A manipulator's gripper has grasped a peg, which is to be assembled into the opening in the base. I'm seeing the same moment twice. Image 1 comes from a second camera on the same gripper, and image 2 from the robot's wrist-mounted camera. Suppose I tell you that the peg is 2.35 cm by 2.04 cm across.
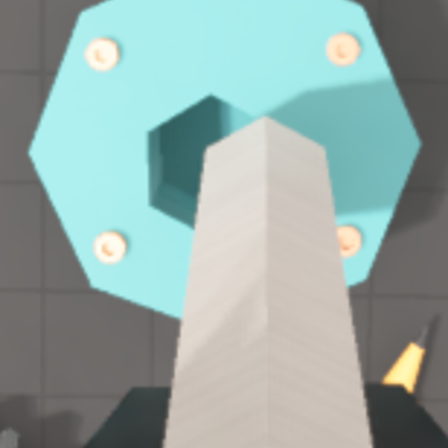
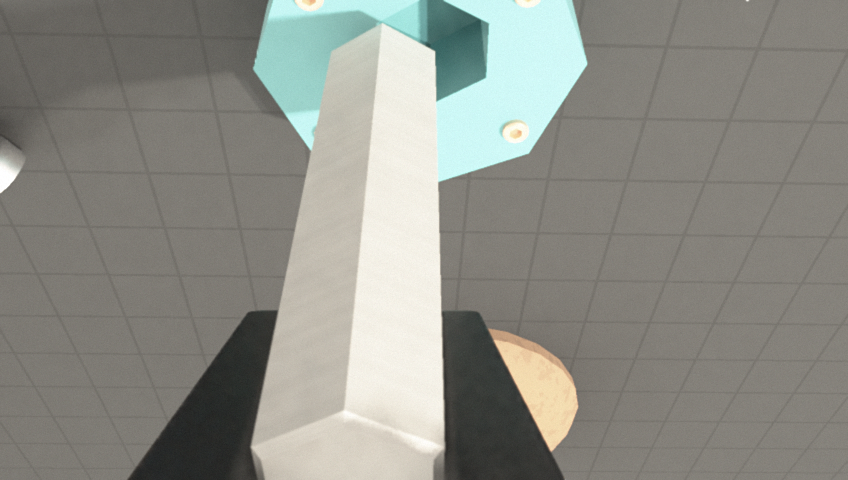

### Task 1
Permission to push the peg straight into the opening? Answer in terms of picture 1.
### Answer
No. Swing the peg's back end 10° toward the top of the picture, pivoting on its leading end. Move the peg 9.7 mm to the left. Then push it straight in.
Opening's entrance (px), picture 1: (213, 167)
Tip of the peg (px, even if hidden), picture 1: (265, 177)
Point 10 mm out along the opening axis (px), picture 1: (209, 179)
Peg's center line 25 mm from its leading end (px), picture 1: (266, 237)
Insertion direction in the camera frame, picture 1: [-0.03, -0.11, 0.99]
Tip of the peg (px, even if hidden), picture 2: (384, 75)
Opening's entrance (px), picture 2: (431, 52)
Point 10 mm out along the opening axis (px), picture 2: (432, 81)
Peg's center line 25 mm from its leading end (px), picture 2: (378, 140)
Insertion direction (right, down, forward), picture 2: [-0.01, -0.74, 0.67]
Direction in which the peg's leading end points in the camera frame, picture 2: [0.00, -0.62, 0.78]
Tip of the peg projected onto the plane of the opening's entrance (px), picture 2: (385, 51)
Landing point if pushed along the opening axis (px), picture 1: (266, 168)
